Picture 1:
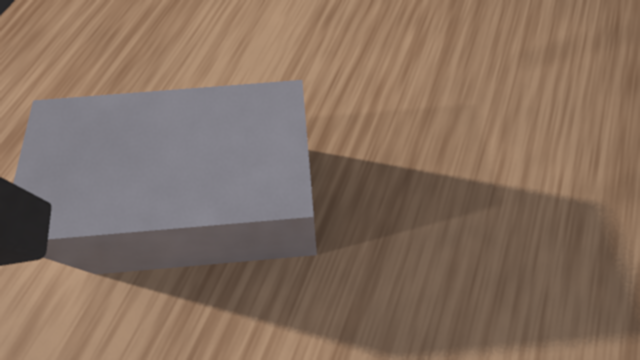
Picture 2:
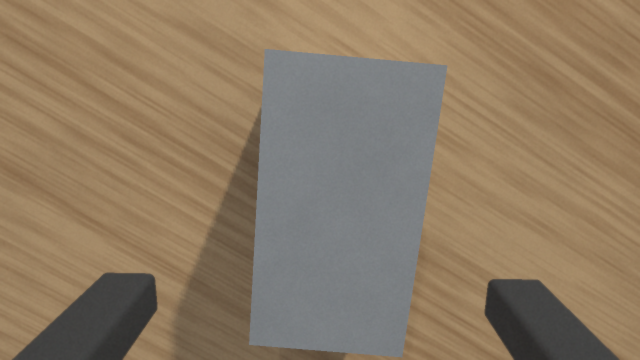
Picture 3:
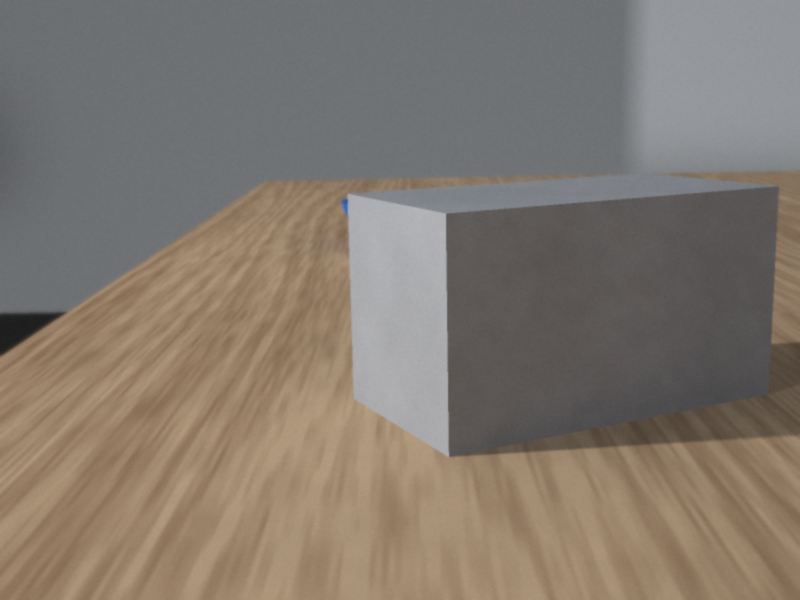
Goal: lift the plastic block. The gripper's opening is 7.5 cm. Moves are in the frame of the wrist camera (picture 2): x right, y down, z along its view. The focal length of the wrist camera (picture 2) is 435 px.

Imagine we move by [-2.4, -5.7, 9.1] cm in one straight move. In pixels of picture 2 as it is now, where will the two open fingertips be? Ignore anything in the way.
[179, 108] and [351, 110]

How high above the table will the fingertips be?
2.8 cm

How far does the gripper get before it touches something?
About 7.0 cm

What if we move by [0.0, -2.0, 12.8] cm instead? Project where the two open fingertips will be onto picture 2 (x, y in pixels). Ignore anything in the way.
[248, 190] and [392, 192]

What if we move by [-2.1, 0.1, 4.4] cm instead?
[142, 261] and [370, 265]

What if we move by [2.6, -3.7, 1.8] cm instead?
[279, 136] and [557, 140]

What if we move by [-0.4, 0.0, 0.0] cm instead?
[139, 292] and [466, 297]

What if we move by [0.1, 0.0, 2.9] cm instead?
[195, 267] and [450, 271]

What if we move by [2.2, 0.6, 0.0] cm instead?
[251, 320] and [579, 325]
